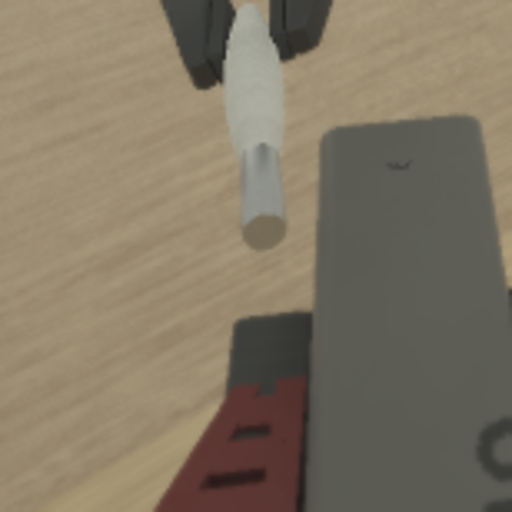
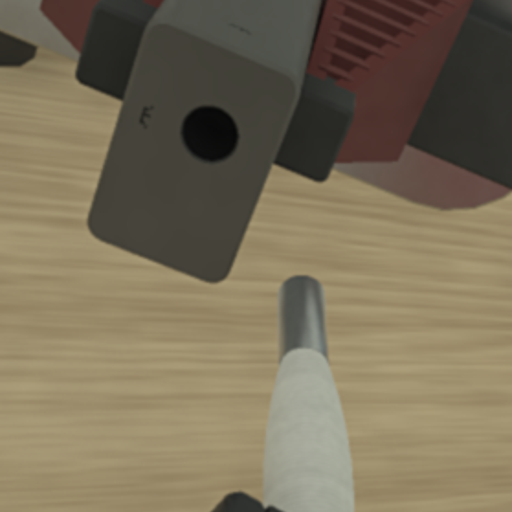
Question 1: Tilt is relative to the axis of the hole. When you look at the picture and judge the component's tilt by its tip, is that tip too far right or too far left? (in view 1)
The tip is too far right.
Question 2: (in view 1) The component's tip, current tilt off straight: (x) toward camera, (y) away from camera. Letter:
x
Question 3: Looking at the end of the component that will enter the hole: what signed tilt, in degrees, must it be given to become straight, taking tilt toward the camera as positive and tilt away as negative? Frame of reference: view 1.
-6°
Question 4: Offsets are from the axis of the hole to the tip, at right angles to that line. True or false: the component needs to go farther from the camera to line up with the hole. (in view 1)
False
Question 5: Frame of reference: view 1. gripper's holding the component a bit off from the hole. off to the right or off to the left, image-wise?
to the left
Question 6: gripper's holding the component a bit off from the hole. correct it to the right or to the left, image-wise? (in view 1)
to the right
